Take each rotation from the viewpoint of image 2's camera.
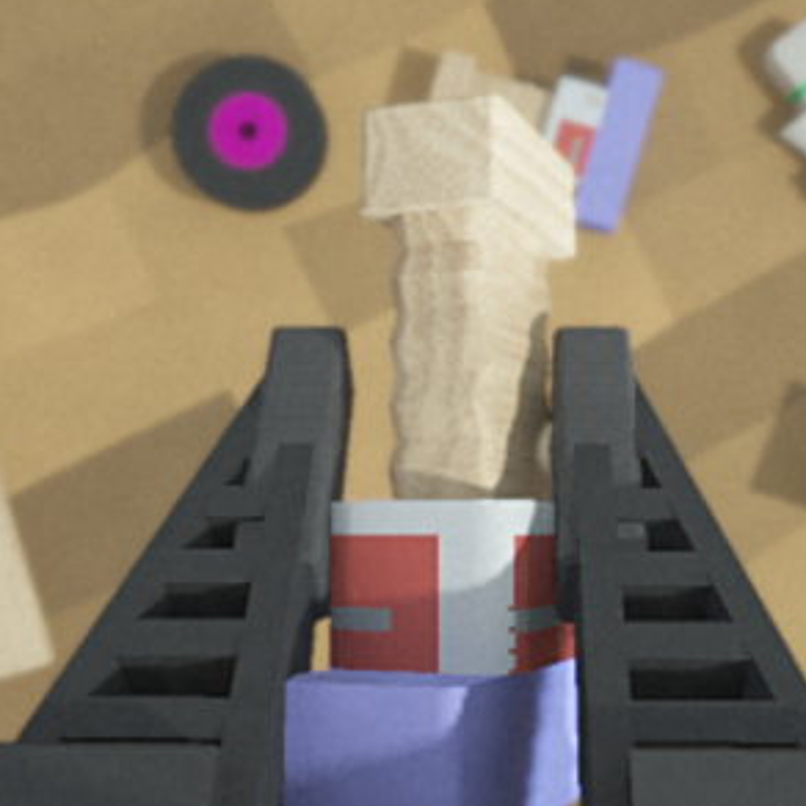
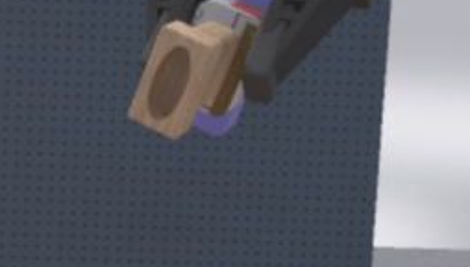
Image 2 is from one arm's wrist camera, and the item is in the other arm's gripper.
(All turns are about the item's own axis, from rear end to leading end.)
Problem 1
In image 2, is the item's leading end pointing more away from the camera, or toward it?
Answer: toward
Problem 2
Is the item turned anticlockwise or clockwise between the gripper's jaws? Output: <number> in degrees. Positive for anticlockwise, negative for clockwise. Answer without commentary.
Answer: -19
